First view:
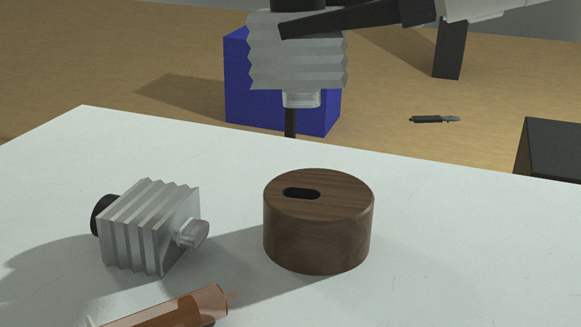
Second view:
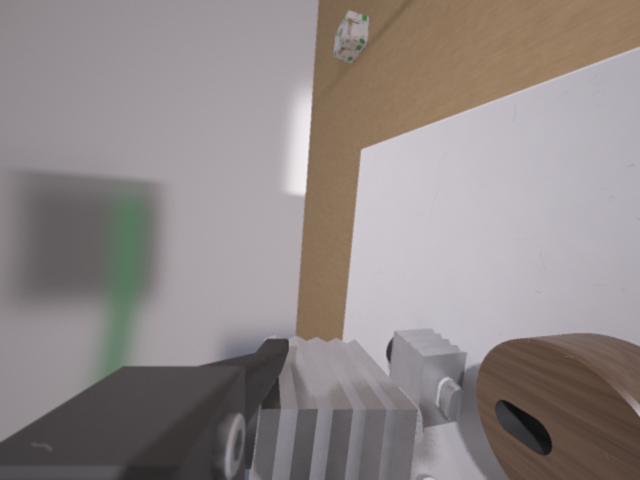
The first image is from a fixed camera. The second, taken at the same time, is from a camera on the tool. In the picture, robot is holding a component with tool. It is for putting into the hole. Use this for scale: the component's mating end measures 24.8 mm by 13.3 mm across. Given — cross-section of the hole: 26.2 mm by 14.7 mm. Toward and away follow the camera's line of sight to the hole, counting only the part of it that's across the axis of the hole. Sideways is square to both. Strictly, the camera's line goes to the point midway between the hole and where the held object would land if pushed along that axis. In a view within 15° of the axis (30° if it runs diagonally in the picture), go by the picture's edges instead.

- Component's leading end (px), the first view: (301, 105)
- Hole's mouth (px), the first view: (301, 193)
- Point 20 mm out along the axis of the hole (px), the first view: (302, 166)
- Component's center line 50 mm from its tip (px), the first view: (298, 26)
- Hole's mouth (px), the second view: (520, 425)
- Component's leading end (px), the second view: (407, 412)
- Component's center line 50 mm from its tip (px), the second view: (283, 412)
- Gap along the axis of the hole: 0.0576 m
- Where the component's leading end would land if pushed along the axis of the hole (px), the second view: (514, 394)
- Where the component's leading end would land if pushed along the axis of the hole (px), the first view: (299, 184)
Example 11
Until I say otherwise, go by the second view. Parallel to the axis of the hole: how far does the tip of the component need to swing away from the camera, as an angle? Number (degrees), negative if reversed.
1
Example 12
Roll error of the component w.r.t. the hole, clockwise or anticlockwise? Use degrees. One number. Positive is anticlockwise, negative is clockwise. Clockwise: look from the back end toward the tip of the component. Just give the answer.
0
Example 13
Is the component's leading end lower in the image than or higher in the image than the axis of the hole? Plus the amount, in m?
Higher, 0.0117 m
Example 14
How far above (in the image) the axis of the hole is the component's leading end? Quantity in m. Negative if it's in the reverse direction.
0.0117
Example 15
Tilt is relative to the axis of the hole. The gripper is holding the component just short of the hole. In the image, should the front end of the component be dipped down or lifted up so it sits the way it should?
up
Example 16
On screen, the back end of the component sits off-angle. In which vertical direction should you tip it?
Down
